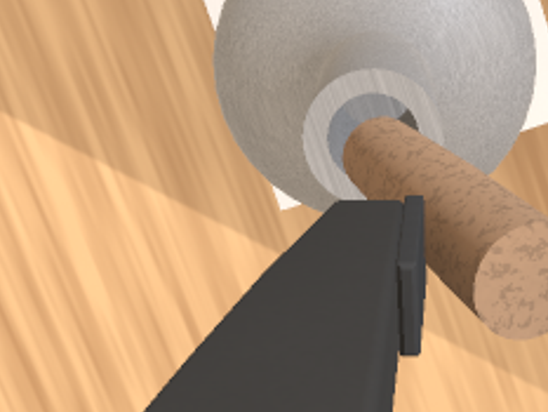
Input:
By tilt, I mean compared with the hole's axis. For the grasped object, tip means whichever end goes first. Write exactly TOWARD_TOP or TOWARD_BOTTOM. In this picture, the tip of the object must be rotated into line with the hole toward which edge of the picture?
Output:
TOWARD_BOTTOM

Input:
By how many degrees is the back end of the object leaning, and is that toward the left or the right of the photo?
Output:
20°, toward the right.

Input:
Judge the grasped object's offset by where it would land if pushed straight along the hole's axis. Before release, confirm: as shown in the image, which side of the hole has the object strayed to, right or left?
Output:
Right

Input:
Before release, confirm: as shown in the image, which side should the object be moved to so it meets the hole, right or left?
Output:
Left
